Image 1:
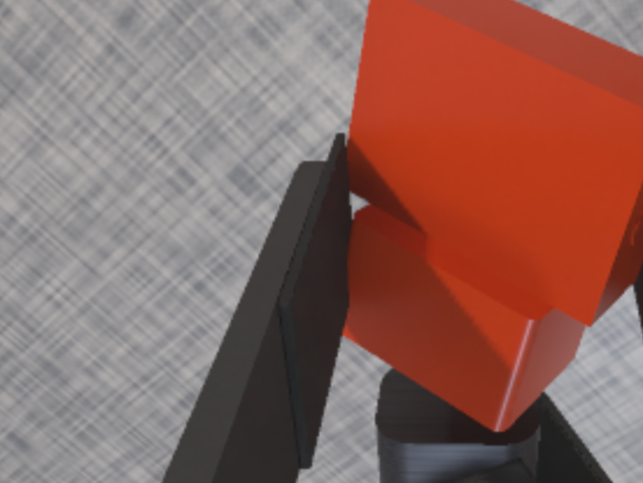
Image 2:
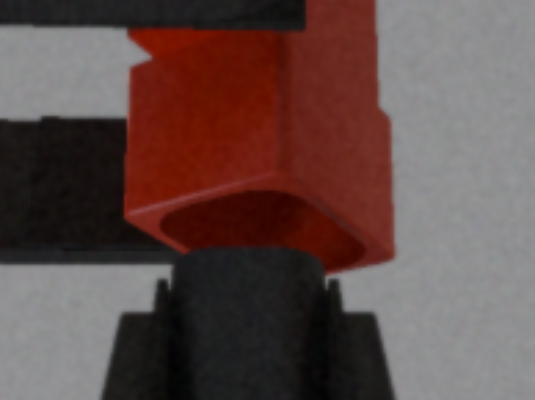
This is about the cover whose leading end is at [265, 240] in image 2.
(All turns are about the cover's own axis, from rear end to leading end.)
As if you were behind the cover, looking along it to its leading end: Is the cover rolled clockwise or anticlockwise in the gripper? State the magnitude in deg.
clockwise, 32 degrees
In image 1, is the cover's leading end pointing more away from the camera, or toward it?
away
